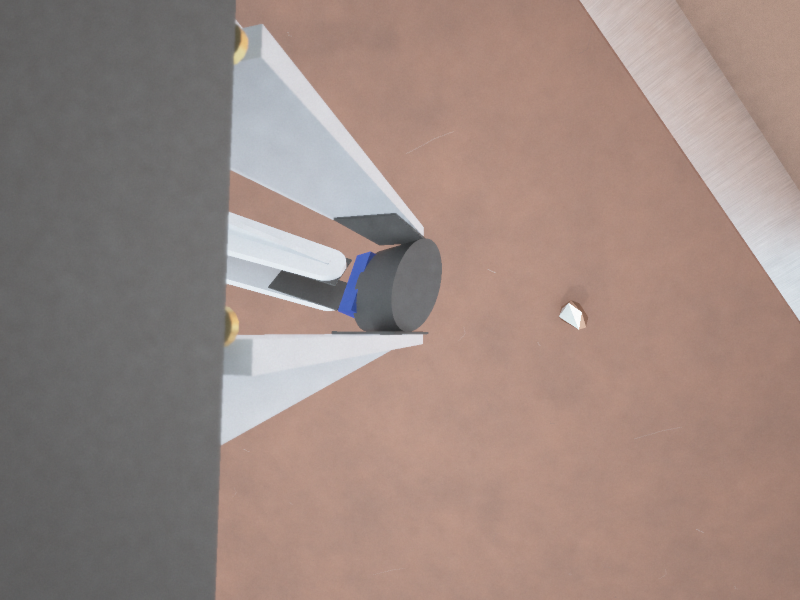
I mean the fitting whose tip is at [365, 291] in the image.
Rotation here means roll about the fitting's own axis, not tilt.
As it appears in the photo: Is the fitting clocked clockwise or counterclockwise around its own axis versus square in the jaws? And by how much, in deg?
20 deg clockwise
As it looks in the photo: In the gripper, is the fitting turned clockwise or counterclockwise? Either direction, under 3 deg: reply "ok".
clockwise
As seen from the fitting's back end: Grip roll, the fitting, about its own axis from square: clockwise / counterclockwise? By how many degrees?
20 deg clockwise
